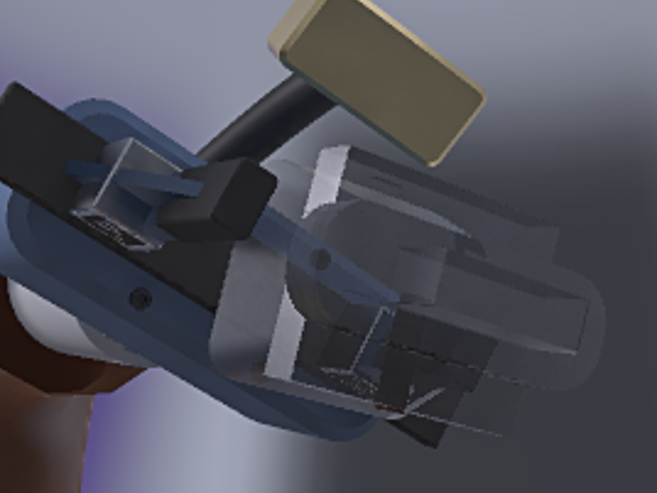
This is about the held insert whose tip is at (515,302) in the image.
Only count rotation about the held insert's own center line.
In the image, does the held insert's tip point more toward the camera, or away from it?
toward
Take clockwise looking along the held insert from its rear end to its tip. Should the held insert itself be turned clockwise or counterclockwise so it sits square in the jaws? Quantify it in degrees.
15° counterclockwise
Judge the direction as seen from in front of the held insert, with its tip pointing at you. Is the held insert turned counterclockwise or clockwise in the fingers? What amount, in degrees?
15° counterclockwise
